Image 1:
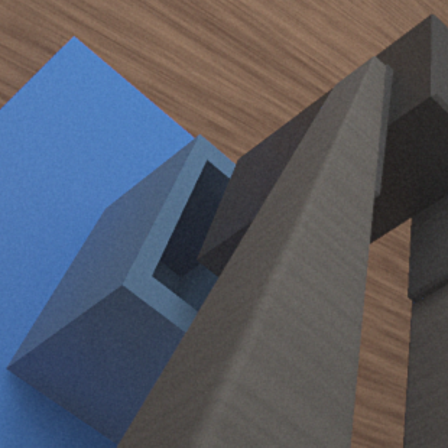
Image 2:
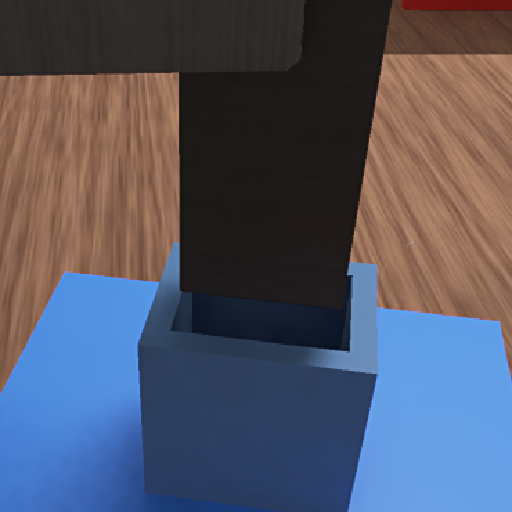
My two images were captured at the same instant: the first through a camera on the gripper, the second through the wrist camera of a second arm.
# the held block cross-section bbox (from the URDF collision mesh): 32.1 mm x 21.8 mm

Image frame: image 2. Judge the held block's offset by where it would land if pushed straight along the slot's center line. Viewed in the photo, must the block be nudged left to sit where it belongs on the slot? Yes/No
No
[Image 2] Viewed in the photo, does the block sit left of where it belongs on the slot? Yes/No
Yes
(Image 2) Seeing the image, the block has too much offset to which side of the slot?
The left
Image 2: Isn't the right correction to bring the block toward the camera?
No
